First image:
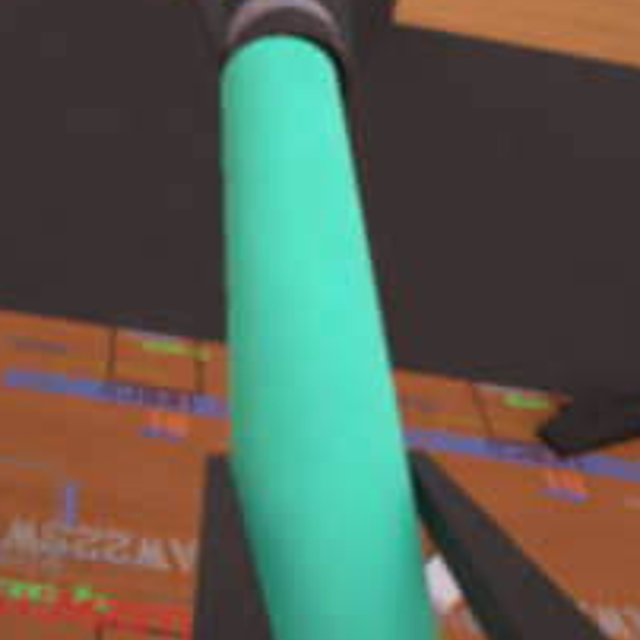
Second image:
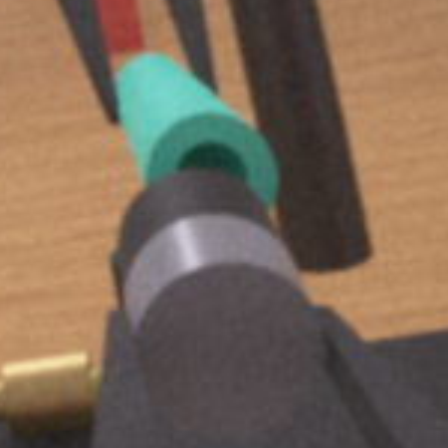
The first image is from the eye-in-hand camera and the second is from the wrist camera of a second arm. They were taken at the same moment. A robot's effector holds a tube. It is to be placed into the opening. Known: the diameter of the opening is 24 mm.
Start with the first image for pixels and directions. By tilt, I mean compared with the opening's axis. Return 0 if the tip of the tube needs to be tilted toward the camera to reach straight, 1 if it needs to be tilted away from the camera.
1
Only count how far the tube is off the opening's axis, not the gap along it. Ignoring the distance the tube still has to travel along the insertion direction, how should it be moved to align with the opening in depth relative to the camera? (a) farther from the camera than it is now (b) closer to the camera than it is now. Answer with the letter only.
a
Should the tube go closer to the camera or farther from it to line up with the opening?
Farther
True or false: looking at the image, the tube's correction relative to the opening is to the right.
True
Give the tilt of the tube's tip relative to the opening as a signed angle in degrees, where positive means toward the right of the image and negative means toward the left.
+5°
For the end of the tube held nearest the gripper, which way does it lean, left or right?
left
